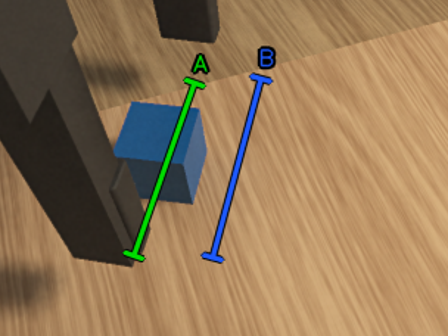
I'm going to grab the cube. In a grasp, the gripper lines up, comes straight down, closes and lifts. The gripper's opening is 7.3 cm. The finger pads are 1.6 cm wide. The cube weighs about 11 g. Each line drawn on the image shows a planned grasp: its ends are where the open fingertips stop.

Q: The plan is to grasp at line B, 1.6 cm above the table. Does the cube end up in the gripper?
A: No.
